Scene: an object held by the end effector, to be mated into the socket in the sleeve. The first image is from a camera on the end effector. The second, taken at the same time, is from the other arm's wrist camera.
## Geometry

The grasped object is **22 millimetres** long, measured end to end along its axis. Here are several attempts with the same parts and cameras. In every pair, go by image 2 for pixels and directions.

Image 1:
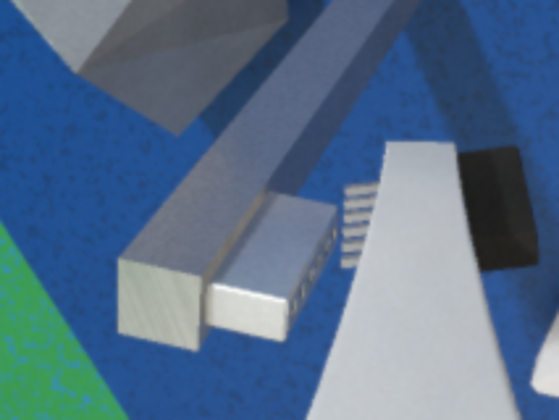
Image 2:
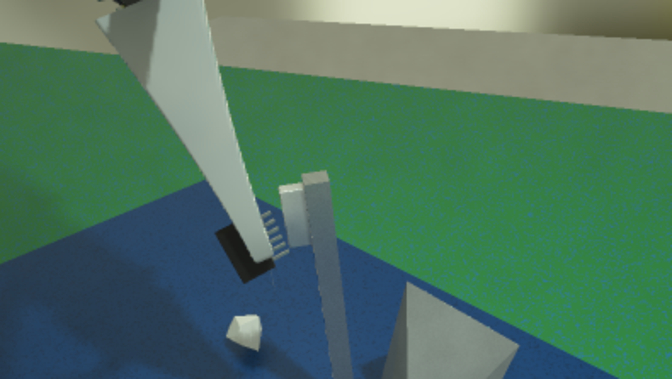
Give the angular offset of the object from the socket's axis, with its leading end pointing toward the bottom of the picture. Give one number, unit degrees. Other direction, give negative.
-18
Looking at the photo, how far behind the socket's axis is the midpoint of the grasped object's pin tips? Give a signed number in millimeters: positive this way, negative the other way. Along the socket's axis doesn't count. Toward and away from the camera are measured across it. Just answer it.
-4
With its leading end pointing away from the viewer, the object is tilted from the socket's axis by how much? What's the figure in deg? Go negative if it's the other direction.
7
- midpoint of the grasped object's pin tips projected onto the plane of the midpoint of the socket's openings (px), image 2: (286, 231)

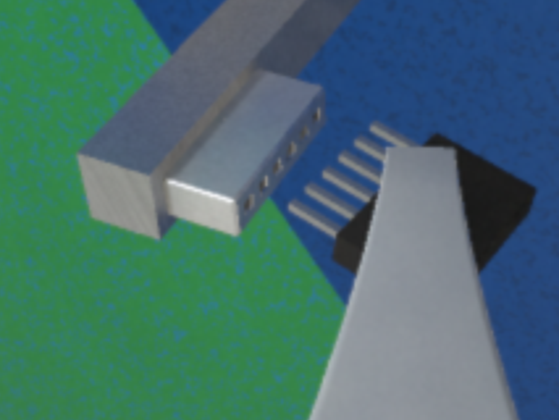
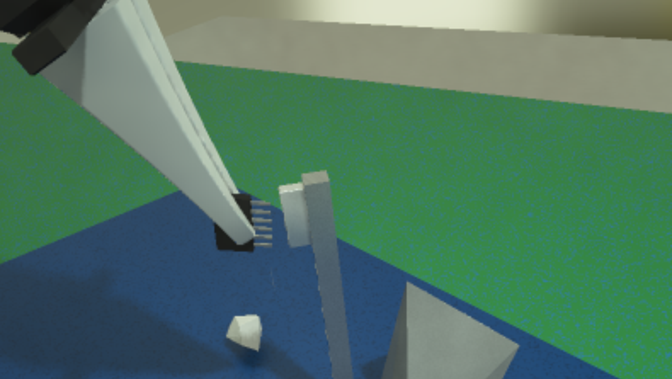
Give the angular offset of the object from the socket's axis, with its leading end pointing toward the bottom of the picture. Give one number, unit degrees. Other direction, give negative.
12
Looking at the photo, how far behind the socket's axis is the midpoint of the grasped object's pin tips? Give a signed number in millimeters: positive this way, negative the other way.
2
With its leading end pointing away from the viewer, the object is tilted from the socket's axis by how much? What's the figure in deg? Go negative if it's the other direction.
-5
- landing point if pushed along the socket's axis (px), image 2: (284, 223)
